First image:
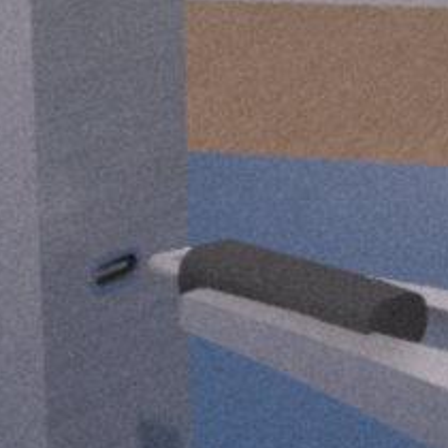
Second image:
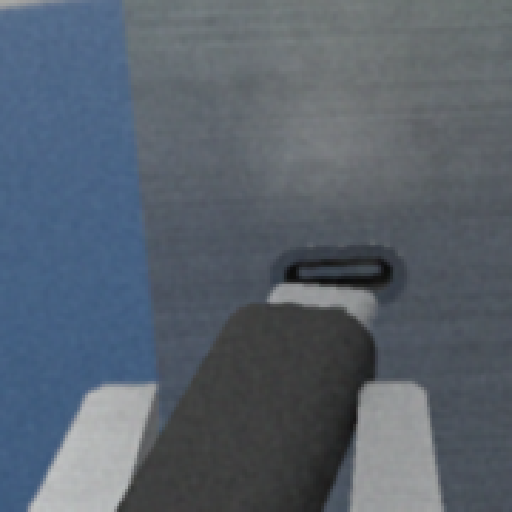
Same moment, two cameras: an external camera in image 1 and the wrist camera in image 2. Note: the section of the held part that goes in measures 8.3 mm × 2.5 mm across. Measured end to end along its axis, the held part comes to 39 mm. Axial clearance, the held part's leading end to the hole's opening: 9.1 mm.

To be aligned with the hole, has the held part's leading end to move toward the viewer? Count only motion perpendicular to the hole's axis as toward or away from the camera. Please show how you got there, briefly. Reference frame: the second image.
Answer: The second image: tip at (325, 300), hole at (338, 275)
The first image: tip at (170, 259), hole at (116, 270)
Let g be the gap along the axis, d the offset away from the second image's camera, and s the offset to the right in the second image
s ≈ -0.7 mm
In the second image it looks 1.9 mm out along the axis: 0.48 g + 0.88 d = 1.9
In the first image it looks 6.6 mm out along the axis: 0.81 g + 0.1 d + 0.58 s = 6.6
Solving: g = 9.0 mm, d = -2.7 mm
=> No
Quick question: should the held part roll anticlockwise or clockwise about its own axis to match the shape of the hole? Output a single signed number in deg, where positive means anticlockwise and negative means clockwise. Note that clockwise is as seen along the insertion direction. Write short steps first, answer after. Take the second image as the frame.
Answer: Across its tip, its midline runs from (273, 295) to (378, 304)
Matched to the hole, that would run from (274, 297) to (378, 302)
So it's rolled about 3° clockwise
=> 3
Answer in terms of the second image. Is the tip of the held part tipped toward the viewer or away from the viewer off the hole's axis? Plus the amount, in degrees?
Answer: Toward, 2°
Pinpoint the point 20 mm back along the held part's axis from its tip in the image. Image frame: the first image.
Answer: (282, 292)
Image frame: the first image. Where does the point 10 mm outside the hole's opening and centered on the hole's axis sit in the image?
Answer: (177, 281)
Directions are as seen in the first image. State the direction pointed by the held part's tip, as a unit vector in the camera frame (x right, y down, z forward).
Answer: [-0.68, -0.18, 0.71]
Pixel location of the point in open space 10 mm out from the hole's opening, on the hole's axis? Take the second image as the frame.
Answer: (330, 340)
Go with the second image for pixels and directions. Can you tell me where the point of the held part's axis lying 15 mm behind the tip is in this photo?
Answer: (269, 413)
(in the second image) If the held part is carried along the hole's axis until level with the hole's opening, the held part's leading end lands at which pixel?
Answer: (333, 244)
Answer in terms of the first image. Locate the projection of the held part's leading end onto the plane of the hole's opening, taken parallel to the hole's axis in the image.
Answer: (114, 249)
